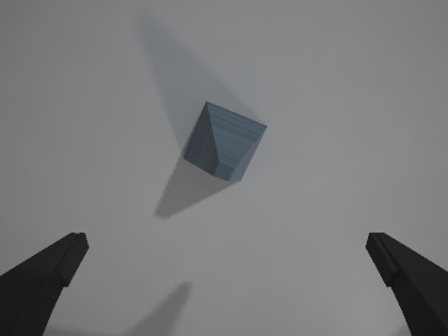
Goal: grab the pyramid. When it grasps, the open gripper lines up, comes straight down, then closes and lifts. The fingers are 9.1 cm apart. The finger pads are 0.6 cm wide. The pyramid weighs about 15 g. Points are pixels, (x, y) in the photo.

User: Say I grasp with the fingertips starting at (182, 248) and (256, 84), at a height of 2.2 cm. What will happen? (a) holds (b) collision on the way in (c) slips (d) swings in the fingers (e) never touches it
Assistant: a
